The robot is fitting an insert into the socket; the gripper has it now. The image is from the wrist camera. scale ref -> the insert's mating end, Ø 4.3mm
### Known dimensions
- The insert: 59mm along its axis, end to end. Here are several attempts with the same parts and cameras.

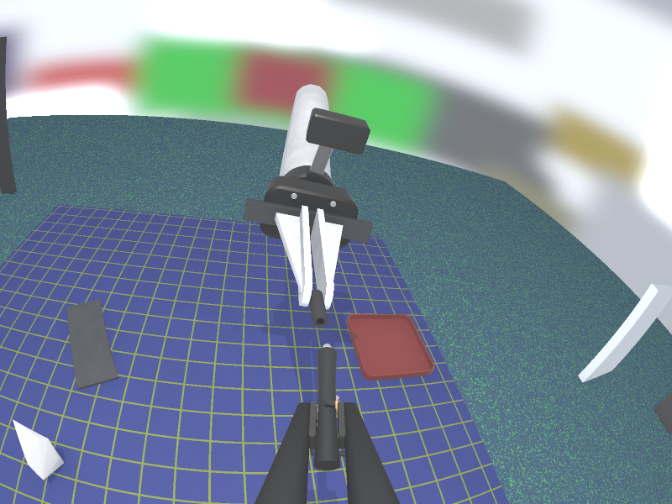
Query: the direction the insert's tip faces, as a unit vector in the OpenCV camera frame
[0.00, -0.47, 0.88]

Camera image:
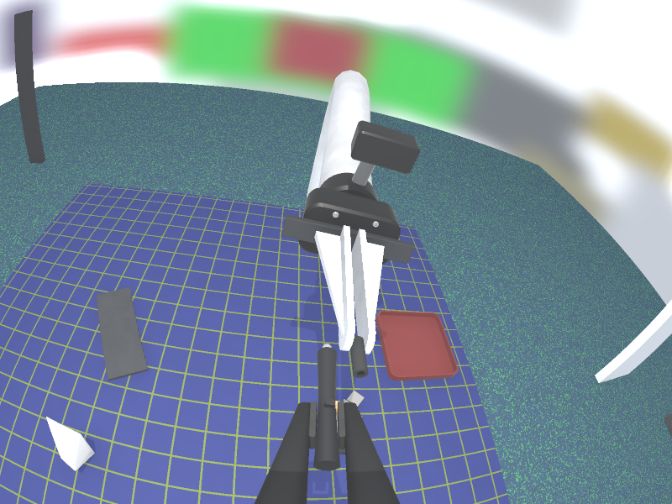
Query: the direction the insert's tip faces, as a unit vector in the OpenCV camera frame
[0.00, -0.47, 0.88]

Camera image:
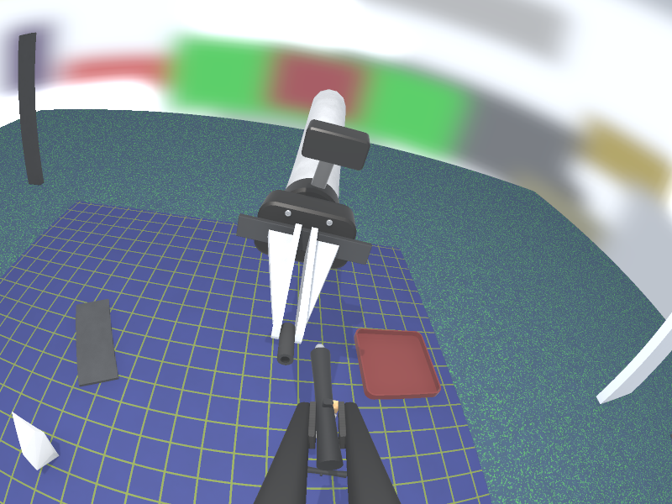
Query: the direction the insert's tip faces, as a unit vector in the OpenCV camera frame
[-0.07, -0.47, 0.88]

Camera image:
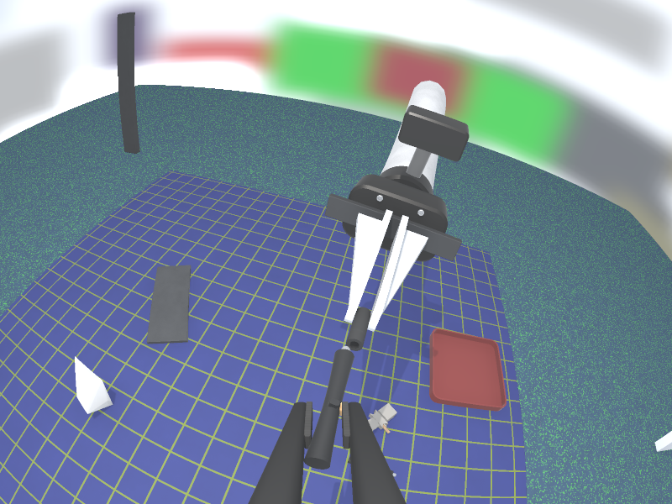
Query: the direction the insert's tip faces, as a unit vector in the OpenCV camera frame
[0.20, -0.43, 0.88]

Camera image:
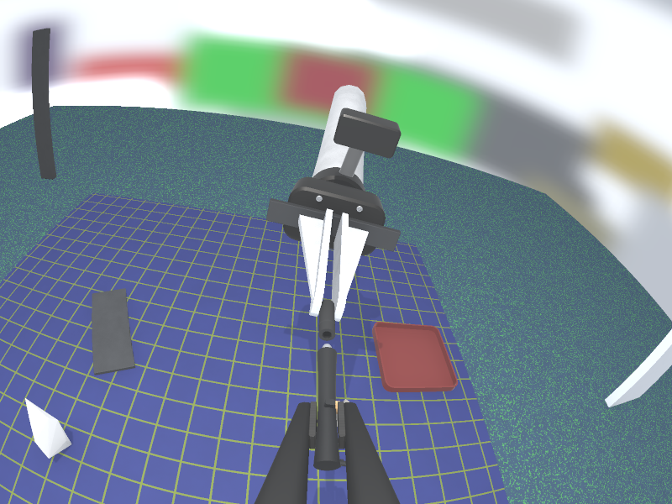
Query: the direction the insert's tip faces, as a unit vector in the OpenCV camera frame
[0.00, -0.47, 0.88]

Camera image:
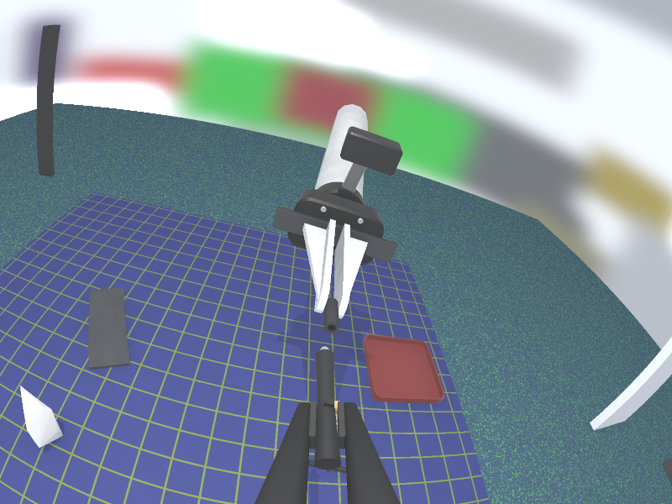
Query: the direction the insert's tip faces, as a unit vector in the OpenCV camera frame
[-0.02, -0.42, 0.91]

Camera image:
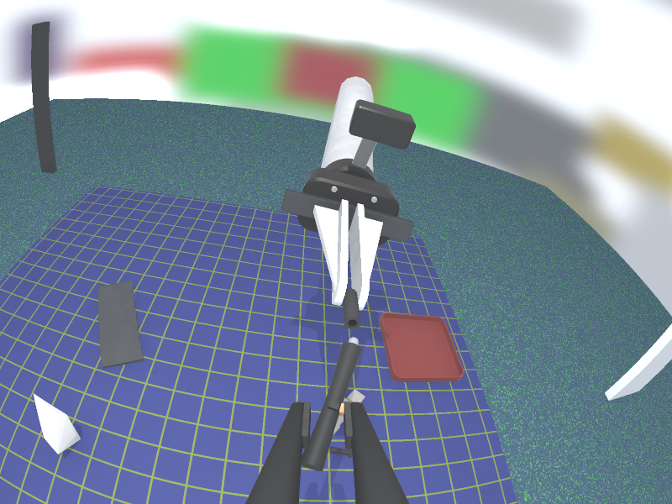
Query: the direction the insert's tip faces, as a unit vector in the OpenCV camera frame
[0.30, -0.60, 0.74]

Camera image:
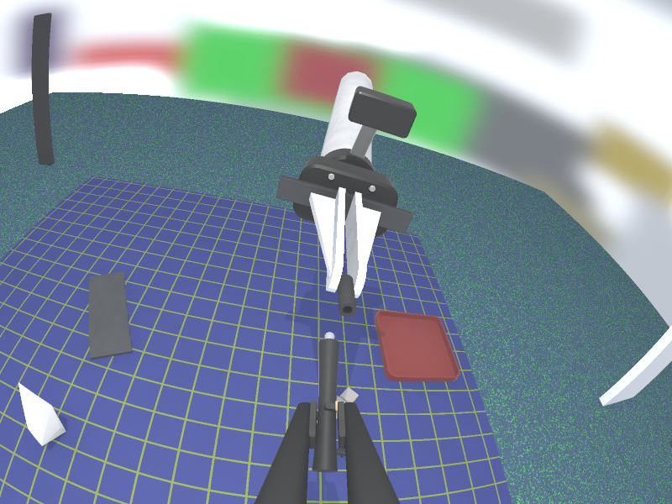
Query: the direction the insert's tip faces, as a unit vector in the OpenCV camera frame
[0.03, -0.68, 0.73]
